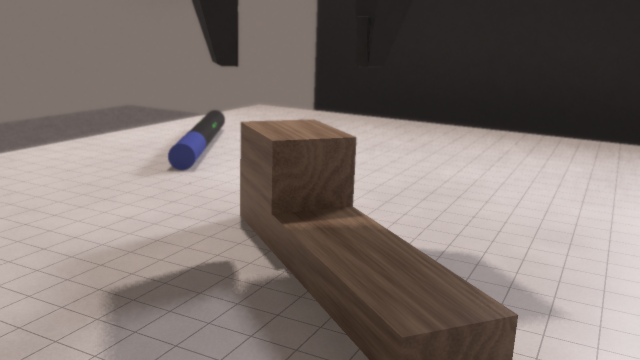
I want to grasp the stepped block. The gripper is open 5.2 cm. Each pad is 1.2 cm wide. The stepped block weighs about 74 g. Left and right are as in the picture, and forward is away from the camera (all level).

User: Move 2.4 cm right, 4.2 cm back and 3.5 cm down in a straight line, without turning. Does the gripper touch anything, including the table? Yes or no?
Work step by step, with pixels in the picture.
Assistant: Path of the gripper's tip: [299, 66] to [362, 178]
Height above the table: 7.1 cm to 3.6 cm
Nothing is in the way.
Answer: No
